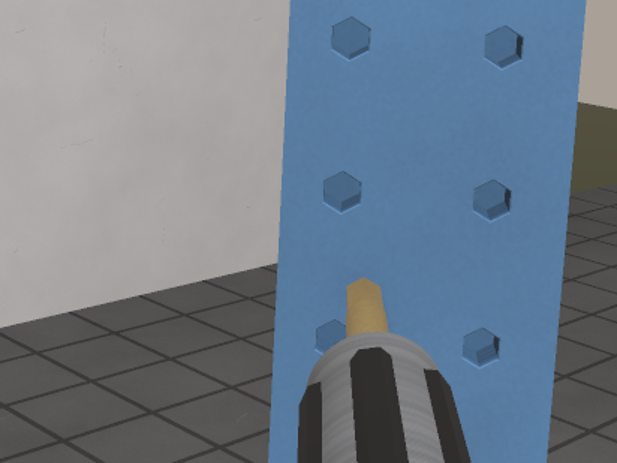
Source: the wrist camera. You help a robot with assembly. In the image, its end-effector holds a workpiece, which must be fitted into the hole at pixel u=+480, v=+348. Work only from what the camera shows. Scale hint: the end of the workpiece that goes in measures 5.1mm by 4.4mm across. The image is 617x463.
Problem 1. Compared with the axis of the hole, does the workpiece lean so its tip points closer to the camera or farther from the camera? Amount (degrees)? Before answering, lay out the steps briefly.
If it were straight, the workpiece would be seen about 18° from end-on
It's seen about 18° from end-on
Its rear end leans 18 - 18 = 0°
Answer: 0 degrees

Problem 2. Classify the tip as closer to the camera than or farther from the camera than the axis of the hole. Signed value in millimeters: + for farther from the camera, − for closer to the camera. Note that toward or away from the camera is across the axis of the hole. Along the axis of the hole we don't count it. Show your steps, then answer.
Tip at (363,294), hole at (480,348)
Gap along the axis ≈ 0.2 mm
Pushed straight in, it lands at (363,294)
Its miss has a component of 68.3 px closer to the camera
Scale that way ≈ 7.15 px/mm
Offset = 68.3 / 7.15 = 9.6 mm
Answer: -9.6

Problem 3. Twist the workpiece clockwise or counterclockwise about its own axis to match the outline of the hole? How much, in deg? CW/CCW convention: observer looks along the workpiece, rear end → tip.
2 degrees clockwise

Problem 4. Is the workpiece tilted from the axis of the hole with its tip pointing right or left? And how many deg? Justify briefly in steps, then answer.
Tip at (363,294)
50 mm back along its center line: (381,453)
If it were straight, that would be at (362,459)
The difference has a component of 19.9 px right
At about 10.48 px/mm, that's 19.9 / 10.48 = 1.9 mm
Its rear end leans asin(1.9 / 50) = 2° that way, so its tip points left
Answer: 2 degrees left
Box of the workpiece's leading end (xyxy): [346, 277, 379, 312]
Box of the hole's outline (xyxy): [462, 329, 499, 366]
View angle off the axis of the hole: 21 degrees
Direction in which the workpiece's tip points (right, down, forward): [-0.04, -0.16, 0.99]
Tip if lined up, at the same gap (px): (480,349)
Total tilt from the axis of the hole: 2 degrees
